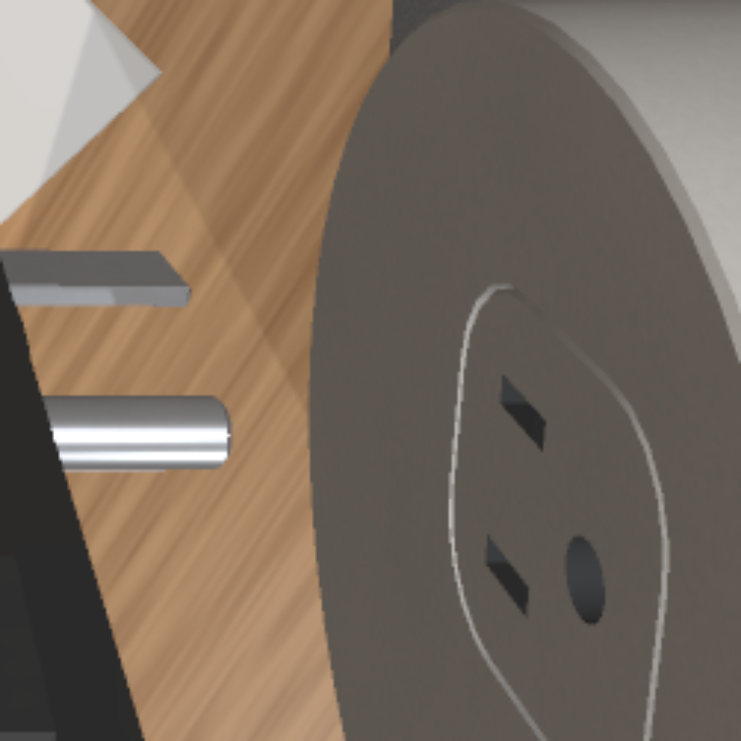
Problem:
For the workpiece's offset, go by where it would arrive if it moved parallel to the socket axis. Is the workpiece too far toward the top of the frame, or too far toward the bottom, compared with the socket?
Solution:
Too far toward the top
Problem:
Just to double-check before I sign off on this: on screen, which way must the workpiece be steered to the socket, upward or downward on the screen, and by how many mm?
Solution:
Downward, 10.1 mm
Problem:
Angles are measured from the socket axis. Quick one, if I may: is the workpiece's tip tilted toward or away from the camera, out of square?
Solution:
Away
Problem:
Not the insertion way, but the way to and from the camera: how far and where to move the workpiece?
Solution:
3.0 mm closer to the camera
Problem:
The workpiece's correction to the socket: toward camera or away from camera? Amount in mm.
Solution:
Toward camera, 3.0 mm.
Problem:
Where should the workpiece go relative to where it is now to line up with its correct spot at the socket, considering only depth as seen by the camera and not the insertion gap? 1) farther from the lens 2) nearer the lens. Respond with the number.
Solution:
2
